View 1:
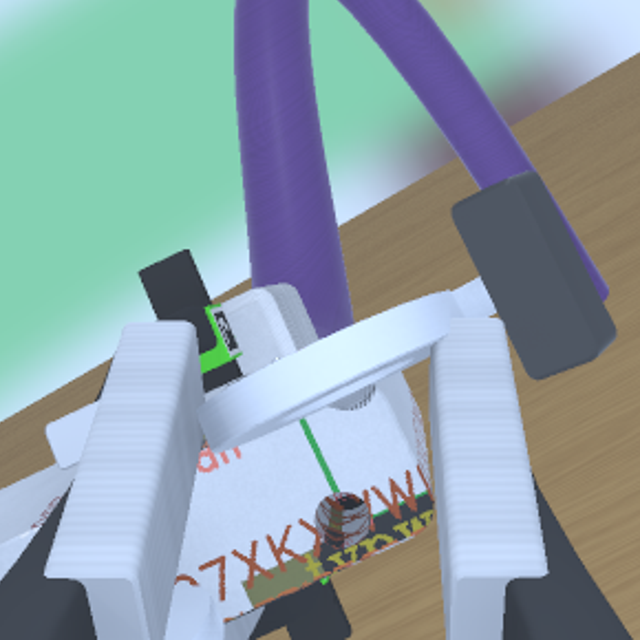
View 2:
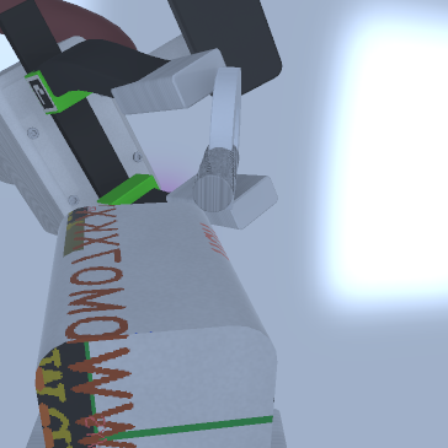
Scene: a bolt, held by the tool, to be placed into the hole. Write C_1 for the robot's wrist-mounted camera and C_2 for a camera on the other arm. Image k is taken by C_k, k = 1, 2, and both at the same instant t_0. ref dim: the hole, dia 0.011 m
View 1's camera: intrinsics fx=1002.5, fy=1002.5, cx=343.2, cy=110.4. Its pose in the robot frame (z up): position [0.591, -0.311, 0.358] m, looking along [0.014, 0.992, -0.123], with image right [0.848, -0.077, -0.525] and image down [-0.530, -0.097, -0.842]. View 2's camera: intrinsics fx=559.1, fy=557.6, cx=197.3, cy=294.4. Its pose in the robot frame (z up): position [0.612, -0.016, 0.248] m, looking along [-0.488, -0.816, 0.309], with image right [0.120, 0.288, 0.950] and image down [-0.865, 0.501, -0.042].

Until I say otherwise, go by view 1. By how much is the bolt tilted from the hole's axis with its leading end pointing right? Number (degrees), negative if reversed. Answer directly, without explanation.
3

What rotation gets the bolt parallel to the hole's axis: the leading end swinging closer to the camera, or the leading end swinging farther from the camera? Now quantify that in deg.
17° closer

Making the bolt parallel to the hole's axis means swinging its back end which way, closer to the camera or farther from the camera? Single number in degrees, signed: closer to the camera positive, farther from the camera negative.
-17

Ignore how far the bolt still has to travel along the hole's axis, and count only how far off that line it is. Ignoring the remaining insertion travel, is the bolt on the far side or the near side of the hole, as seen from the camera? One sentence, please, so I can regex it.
It is on the near side.

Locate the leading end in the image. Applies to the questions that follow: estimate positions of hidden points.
(349, 382)

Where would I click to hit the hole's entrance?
(342, 519)

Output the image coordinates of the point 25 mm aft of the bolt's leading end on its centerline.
(341, 376)

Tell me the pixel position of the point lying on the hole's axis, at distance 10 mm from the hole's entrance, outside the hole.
(340, 542)

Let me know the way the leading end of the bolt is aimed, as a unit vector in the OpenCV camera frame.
[0.06, 0.30, 0.95]

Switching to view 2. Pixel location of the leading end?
(212, 194)

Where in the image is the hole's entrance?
(105, 281)

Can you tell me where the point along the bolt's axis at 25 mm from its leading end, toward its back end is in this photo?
(221, 157)

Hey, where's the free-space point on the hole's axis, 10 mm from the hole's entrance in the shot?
(104, 263)

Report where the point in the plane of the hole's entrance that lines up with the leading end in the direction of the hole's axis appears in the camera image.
(223, 213)

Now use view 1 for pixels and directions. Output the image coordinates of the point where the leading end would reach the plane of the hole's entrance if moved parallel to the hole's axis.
(351, 364)

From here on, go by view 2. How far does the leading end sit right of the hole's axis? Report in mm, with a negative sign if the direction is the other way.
29

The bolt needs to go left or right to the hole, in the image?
Left

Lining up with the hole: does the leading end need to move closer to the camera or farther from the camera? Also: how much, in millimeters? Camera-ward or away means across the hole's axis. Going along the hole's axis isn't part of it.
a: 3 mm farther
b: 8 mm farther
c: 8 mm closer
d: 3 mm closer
b

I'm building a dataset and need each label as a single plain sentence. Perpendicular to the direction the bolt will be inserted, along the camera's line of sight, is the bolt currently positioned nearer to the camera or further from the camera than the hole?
It is positioned nearer to the camera.

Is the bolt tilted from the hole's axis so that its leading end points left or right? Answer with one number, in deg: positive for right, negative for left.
-17

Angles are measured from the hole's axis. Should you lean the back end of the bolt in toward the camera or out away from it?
away

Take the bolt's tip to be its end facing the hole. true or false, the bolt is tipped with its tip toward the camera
false
